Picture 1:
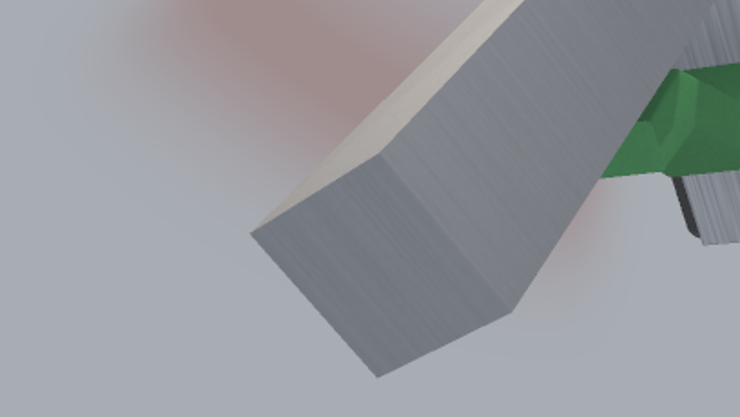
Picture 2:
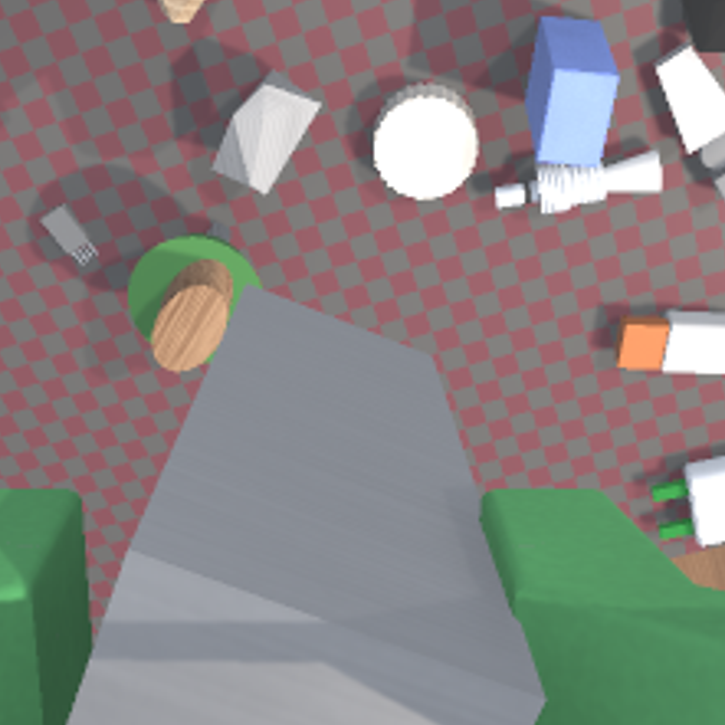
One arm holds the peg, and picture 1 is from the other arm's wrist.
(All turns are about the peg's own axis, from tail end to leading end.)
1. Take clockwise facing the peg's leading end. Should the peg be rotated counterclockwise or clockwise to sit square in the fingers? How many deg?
21.1° clockwise
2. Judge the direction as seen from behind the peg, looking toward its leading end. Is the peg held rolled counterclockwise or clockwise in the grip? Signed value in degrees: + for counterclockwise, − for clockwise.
-21.1
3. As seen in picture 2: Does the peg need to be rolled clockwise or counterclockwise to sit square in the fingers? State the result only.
Counterclockwise
